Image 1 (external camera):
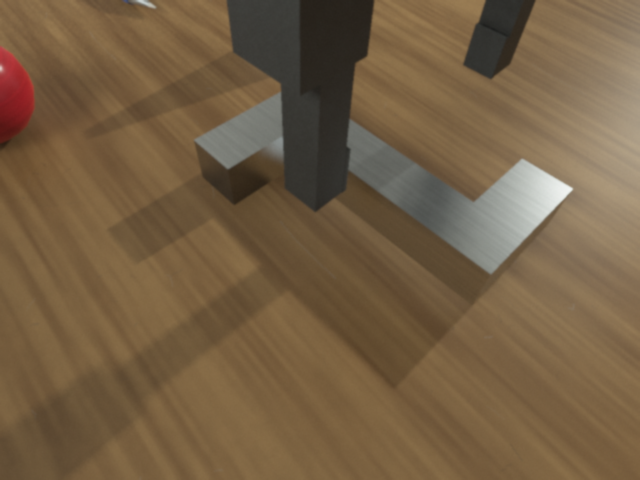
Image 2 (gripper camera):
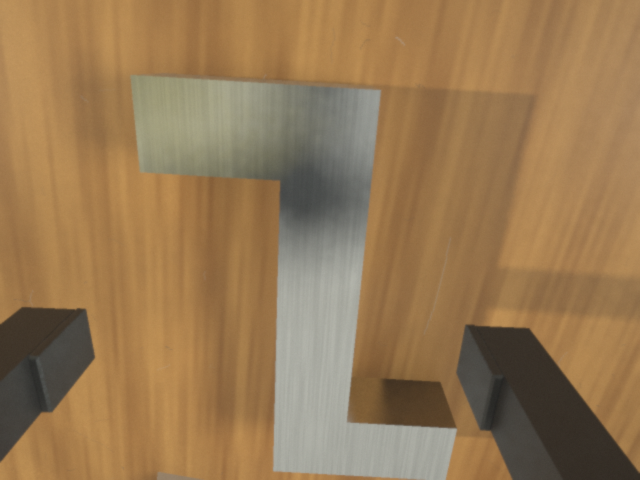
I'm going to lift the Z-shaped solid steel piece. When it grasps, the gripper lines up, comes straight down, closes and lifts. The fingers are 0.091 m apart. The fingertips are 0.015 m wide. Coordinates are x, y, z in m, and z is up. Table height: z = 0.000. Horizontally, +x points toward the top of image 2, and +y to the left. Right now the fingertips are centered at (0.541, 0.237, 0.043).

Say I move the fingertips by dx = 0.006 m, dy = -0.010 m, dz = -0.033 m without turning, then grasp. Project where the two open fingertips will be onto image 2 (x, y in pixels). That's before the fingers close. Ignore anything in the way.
(173, 256) and (465, 268)

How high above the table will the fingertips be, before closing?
0.010 m

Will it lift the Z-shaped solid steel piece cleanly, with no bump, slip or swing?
Yes

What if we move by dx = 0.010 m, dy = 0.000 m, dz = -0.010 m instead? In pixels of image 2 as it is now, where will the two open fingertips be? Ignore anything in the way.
(103, 279) and (452, 293)

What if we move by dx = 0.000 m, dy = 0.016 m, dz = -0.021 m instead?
(73, 292) and (384, 304)

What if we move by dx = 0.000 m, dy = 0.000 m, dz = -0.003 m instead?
(97, 326) and (456, 341)

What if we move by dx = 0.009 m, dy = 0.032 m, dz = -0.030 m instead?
(29, 252) and (328, 264)
